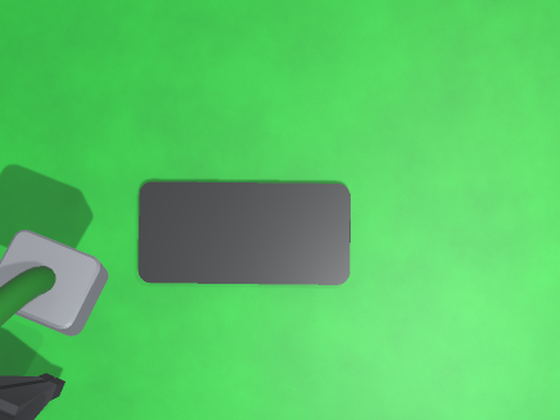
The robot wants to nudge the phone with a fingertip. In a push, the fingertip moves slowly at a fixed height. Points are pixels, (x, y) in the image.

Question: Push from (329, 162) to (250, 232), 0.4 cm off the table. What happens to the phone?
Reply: It slides, and turns clockwise by about 20° (seen from above).
